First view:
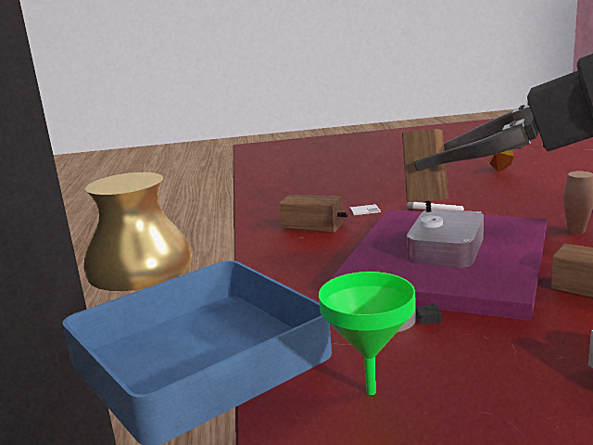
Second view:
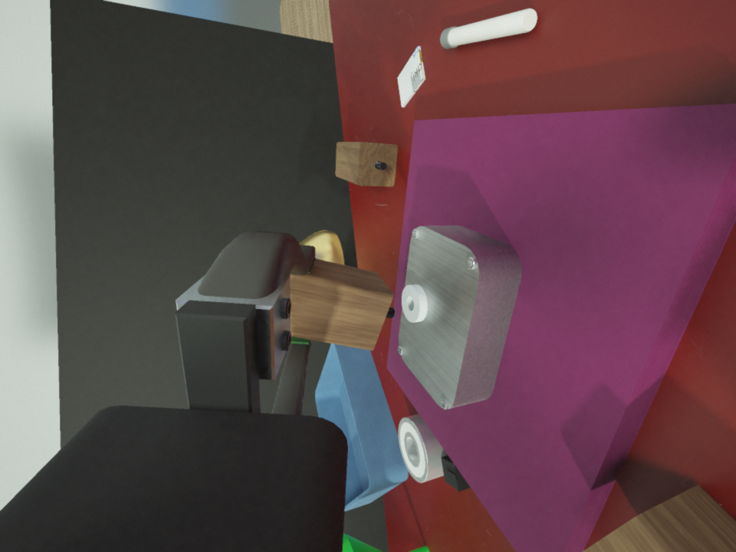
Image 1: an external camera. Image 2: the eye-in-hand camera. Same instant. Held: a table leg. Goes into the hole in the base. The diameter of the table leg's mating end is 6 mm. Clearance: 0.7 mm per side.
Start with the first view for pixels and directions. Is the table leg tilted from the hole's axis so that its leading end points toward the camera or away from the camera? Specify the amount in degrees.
toward, 16 degrees

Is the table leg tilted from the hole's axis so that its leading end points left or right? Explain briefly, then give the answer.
Leading end at (428, 211)
50 mm back along its center line: (424, 157)
If it were straight, that would be at (428, 159)
The difference has a component of 3.8 px left
At about 1.13 px/mm, that's 3.8 / 1.13 = 3.4 mm
Its back end leans asin(3.4 / 50) = 4° that way, so its leading end points right
Answer: right

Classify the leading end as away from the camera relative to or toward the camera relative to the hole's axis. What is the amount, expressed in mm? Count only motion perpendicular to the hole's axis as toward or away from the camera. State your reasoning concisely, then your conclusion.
The first view: leading end at (428, 211), hole at (431, 219)
The second view: leading end at (392, 313), hole at (410, 303)
Let g be the gap along the axis, d the offset away from the first view's camera, and s the offset to the right in the first view
s ≈ -2.5 mm
In the first view it looks 6.8 mm out along the axis: 0.94 g + 0.35 d = 6.8
In the second view it looks 4.2 mm across the axis (down is positive): -0.96 d + 0.28 s = 4.2
Solving: g = 9.1 mm, d = -5.1 mm
Answer: toward, 5.1 mm
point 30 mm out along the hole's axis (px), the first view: (431, 188)
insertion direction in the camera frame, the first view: [0.08, 0.94, 0.34]
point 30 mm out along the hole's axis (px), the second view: (358, 309)
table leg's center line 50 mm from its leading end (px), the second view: (302, 294)
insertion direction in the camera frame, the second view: [0.93, -0.07, 0.37]
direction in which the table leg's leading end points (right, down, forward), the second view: [0.92, 0.22, 0.34]
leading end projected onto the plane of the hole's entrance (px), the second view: (407, 311)
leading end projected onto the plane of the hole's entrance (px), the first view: (428, 221)
